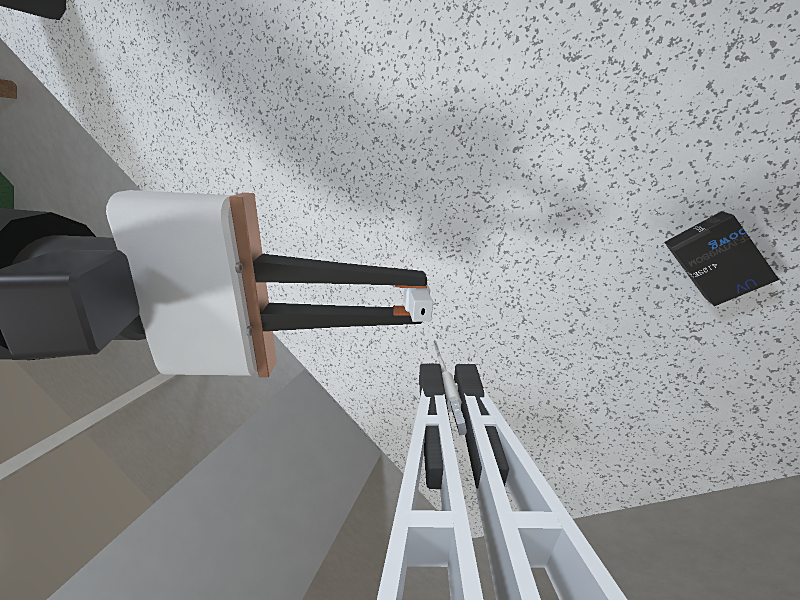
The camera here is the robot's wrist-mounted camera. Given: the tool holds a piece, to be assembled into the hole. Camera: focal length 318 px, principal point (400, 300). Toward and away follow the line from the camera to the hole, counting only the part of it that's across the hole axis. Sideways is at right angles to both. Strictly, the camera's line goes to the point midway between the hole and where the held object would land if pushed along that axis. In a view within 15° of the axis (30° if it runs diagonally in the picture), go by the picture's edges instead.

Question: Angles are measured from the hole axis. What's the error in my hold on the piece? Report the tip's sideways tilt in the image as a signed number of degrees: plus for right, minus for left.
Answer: 3°
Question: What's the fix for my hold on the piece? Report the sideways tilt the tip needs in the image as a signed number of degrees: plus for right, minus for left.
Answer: -3°
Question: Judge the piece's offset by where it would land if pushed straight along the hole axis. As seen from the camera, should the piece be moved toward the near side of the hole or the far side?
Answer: near
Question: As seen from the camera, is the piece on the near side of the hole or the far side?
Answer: far
